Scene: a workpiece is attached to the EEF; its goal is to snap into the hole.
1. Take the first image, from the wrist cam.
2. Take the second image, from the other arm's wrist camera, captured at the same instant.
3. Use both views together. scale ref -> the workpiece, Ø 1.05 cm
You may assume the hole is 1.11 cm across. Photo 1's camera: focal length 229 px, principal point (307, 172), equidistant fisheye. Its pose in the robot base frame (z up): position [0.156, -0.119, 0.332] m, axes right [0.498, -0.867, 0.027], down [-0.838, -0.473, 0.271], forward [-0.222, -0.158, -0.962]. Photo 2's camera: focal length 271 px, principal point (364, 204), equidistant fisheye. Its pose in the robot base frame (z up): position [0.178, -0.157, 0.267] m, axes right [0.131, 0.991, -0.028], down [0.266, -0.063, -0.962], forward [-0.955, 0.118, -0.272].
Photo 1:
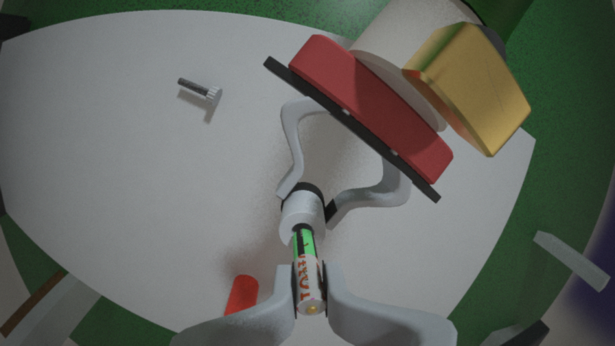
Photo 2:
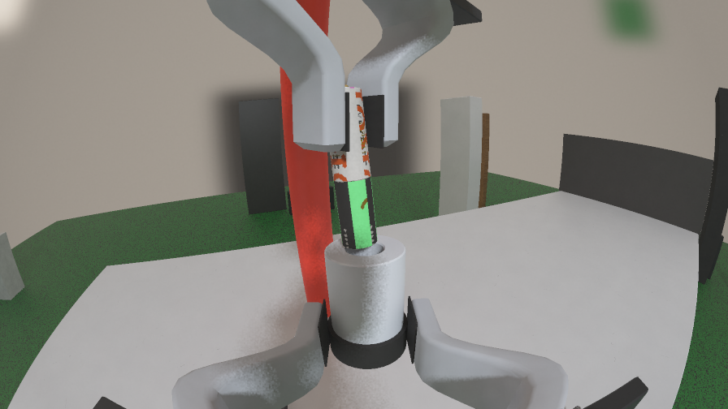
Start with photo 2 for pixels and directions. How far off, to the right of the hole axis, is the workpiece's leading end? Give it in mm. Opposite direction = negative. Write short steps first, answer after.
Tip at (359, 242), hole at (364, 247)
Gap along the axis ≈ 1.2 mm
Pushed straight in, it lands at (360, 246)
Its miss has a component of 4.7 px left
Scale that way ≈ 3.37 px/mm
Offset = 4.7 / 3.37 = 1.4 mm
=> -1.4
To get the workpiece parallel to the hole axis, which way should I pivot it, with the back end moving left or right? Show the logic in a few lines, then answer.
Tip at (359, 242)
20 mm back along its center line: (351, 176)
If it were straight, that would be at (357, 175)
The difference has a component of 5.3 px left
At about 3.59 px/mm, that's 5.3 / 3.59 = 1.5 mm
Its back end leans asin(1.5 / 20) = 4° that way, so its tip points right
=> right
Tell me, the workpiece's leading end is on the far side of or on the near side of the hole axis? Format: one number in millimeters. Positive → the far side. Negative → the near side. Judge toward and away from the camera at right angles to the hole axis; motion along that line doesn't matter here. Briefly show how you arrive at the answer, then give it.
Photo 2: tip at (359, 242), hole at (364, 247)
Photo 1: tip at (303, 237), hole at (302, 232)
Let g be the gap along the axis, d the offset away from photo 2's camera, and s the offset to the right in photo 2
s ≈ -1.4 mm
In photo 2 it looks 1.6 mm out along the axis: 0.92 g + 0.39 d = 1.6
In photo 1 it looks 0.4 mm across the axis (right is positive): -0.57 d - 0.82 s = 0.4
Solving: g = 1.2 mm, d = 1.3 mm
=> 1.3
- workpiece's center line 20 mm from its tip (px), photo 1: (306, 263)
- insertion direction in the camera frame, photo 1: [-0.01, -0.31, 0.95]
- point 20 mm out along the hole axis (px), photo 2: (362, 180)
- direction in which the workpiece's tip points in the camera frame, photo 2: [0.11, 0.96, 0.26]
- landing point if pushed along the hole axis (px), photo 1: (303, 236)
